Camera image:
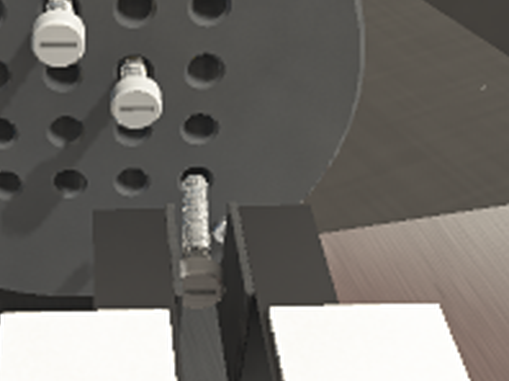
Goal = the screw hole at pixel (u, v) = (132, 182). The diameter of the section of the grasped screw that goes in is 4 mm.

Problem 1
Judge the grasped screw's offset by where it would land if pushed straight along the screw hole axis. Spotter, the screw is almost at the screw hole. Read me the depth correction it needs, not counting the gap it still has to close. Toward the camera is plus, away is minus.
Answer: -5.6 mm

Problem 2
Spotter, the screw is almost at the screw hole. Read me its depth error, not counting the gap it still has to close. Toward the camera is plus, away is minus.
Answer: +5.6 mm

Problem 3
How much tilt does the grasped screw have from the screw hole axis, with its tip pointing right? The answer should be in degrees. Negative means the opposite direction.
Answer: 4

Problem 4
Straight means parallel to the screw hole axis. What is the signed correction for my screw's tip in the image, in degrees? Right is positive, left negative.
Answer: -4°

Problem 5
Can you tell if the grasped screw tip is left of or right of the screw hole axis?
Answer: right

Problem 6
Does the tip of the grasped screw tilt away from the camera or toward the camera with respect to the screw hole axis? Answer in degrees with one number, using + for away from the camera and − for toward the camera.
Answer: 4

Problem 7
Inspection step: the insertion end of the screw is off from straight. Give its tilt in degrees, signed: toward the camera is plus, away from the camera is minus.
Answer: -4°

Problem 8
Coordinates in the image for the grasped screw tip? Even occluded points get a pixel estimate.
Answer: [194, 184]

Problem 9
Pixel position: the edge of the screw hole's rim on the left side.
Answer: [117, 184]

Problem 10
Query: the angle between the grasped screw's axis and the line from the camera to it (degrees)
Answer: 36°

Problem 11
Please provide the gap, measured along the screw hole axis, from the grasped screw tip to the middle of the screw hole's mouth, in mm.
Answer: 9.1 mm

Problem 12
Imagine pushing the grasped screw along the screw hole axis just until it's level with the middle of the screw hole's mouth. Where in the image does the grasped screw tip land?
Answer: [189, 150]

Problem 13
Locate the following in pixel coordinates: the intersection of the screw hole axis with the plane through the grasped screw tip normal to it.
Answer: [134, 216]
